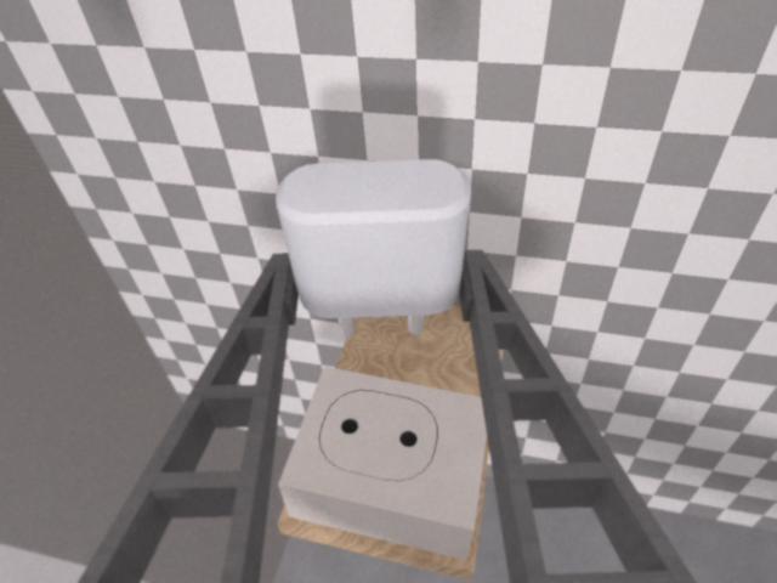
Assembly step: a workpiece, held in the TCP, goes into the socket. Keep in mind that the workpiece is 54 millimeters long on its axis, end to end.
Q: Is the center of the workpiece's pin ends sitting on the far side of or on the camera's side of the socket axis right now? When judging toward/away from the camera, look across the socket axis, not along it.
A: far side

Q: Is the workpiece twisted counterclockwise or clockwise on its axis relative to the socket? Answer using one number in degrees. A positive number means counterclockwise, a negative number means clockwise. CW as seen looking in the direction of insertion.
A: 15

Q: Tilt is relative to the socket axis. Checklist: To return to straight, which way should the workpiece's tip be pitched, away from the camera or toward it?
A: The tip should be pitched 6° toward the camera.

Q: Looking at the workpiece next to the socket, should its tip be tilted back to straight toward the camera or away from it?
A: Its tip should be tilted back toward the camera.

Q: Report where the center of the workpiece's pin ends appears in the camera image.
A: [381, 330]

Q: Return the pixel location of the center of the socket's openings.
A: [378, 432]

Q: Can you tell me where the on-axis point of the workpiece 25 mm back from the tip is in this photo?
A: [378, 273]

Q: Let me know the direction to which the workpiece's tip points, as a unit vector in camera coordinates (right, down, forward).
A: [0.02, 0.61, 0.79]

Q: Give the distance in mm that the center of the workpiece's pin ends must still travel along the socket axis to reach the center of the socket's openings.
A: 36 mm

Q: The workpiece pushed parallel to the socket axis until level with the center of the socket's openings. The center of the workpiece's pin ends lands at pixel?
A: [382, 399]

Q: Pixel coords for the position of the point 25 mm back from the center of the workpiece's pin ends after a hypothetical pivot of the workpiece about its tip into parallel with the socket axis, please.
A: [380, 266]
